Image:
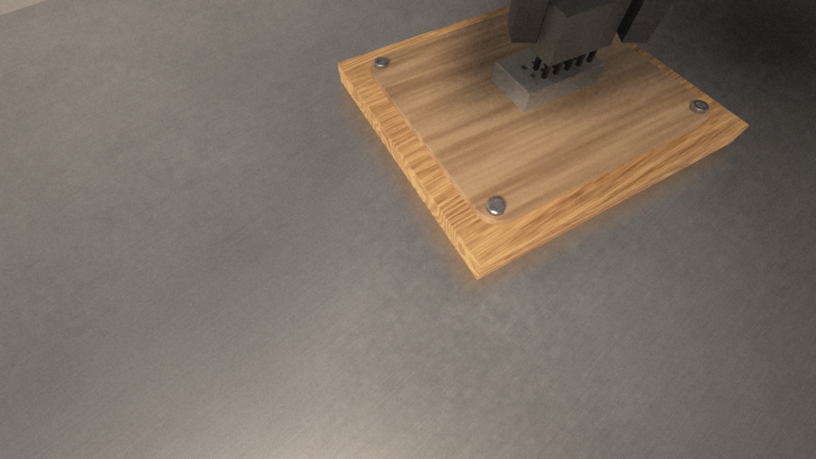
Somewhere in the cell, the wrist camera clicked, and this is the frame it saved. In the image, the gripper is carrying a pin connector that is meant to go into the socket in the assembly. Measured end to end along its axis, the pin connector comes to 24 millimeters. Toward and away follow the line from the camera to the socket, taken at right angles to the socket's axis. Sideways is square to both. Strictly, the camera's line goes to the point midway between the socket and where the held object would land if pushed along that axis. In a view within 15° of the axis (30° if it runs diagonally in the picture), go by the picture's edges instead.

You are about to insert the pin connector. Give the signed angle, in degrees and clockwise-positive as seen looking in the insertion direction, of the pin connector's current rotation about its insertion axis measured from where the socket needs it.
+2°
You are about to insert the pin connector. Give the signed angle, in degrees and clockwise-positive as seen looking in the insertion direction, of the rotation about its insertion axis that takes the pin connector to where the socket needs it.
-2°
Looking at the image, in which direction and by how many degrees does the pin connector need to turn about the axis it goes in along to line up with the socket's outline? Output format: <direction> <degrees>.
counterclockwise 2
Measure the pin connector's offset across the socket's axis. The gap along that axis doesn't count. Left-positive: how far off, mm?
-4 mm
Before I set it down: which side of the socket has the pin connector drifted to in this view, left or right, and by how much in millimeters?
Right, 4 millimeters
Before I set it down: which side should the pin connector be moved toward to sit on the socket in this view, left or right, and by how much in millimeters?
Left, 4 millimeters
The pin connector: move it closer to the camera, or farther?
Farther
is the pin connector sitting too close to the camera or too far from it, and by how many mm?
too close to the camera, 3 mm
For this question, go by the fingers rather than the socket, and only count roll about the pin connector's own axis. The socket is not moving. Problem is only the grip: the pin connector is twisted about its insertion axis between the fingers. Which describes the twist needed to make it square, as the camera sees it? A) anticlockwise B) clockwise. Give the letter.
B
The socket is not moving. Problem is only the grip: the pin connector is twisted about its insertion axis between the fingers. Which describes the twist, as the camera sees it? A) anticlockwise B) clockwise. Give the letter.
A
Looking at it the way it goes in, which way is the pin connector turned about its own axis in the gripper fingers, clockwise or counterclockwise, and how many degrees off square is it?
27° counterclockwise
